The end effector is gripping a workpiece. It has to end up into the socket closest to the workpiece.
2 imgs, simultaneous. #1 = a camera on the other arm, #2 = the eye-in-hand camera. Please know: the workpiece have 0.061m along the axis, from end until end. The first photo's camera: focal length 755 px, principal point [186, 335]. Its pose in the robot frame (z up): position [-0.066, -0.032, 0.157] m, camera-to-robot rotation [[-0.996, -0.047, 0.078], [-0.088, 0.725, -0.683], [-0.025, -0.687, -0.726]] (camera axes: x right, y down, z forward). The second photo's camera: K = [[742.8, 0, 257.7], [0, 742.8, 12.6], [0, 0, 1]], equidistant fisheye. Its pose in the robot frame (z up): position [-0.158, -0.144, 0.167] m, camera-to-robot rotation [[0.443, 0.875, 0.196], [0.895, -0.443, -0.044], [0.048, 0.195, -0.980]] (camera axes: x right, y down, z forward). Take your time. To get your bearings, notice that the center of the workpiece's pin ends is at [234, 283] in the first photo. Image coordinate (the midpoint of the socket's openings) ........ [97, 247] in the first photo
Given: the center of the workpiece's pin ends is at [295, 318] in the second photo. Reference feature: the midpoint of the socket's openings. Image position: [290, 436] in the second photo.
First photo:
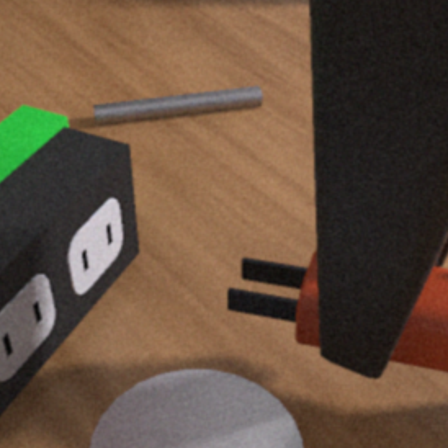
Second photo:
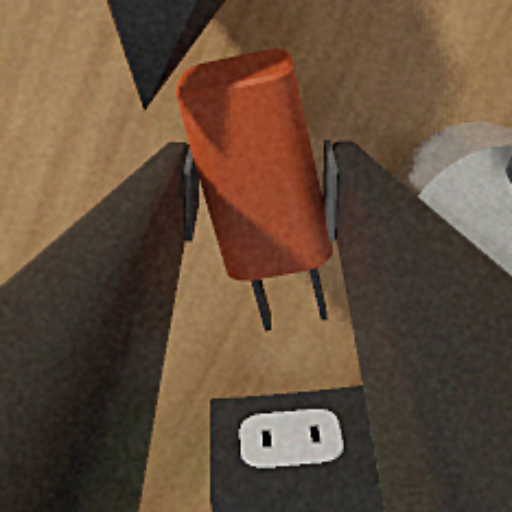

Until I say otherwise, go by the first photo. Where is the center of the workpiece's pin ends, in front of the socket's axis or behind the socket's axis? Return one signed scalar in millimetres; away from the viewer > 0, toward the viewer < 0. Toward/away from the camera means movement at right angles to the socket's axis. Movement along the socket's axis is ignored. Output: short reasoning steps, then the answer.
The first photo: tip at [234, 283], socket at [97, 247]
The second photo: tip at [295, 318], socket at [290, 436]
Let g be the gap along the axis, d the offset away from the first photo's camera, and s the offset downward in the first photo
s ≈ -2.4 mm
In the first photo it looks 35.6 mm out along the axis: 0.88 g + 0.47 d = 35.6
In the second photo it looks 2.8 mm across the axis (right is positive): -0.73 d + 0.68 s = 2.8
Solving: g = 43.7 mm, d = -6.1 mm
=> -6.1

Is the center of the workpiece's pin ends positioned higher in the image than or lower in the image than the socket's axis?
higher

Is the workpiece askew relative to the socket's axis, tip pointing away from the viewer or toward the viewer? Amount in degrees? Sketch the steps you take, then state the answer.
If it were straight, the workpiece would be seen about 73° from end-on
It's seen about 77° from end-on
Its tail end leans 77 - 73 = 4° away from the viewer, so its tip points toward the viewer
=> toward, 4°

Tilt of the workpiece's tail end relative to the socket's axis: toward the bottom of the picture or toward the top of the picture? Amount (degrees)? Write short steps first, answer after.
Tip at [234, 283]
50 mm back along its center line: [438, 318]
If it were straight, that would be at [430, 347]
The difference has a component of 30.4 px toward the top of the picture
At about 4.3 px/mm, that's 30.4 / 4.3 = 7.1 mm
Its tail end leans asin(7.1 / 50) = 8° that way, so its tip points toward the bottom of the picture
=> up, 8°

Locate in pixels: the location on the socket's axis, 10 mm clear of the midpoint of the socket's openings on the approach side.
[128, 257]

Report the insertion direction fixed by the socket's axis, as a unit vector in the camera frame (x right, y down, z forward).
[-0.89, -0.32, 0.33]

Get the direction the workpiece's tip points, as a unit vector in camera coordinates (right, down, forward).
[-0.95, -0.19, 0.27]

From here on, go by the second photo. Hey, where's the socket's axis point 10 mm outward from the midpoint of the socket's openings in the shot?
[289, 409]

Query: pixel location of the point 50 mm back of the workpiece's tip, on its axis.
[246, 122]

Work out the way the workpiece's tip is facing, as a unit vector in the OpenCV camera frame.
[0.22, 0.95, 0.24]

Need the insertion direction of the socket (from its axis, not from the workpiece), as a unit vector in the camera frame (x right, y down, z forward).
[0.07, 0.98, 0.20]

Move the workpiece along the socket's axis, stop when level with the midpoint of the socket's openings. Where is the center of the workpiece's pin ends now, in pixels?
[302, 450]

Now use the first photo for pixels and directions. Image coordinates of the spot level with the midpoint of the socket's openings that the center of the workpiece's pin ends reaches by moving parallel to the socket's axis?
[90, 235]

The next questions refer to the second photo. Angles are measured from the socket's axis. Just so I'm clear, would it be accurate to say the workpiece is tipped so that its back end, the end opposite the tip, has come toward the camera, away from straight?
Yes
